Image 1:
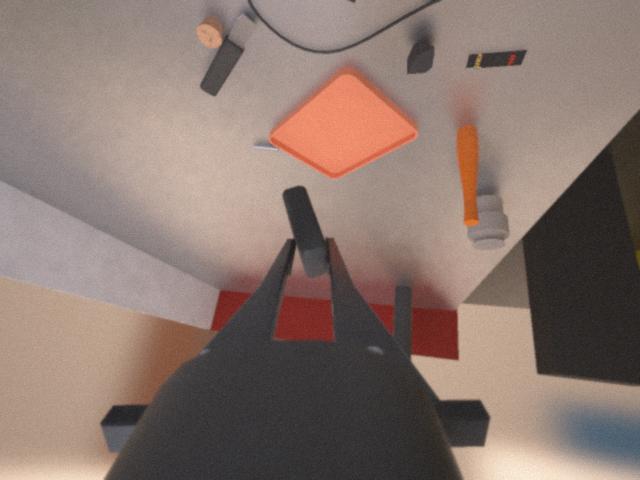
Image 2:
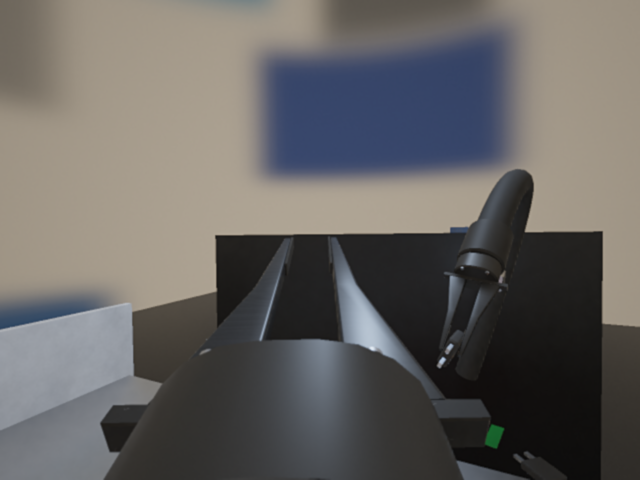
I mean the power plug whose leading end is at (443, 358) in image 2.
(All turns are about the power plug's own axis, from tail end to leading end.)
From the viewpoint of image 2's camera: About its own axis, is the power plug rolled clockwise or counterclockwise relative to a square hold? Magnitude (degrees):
clockwise, 18 deg
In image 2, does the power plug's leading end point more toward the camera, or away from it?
toward
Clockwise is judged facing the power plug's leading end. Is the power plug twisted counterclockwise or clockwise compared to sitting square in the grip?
clockwise
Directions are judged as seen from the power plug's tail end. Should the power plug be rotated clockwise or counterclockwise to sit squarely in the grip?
clockwise
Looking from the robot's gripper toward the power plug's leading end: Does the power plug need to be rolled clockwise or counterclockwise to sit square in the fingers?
clockwise
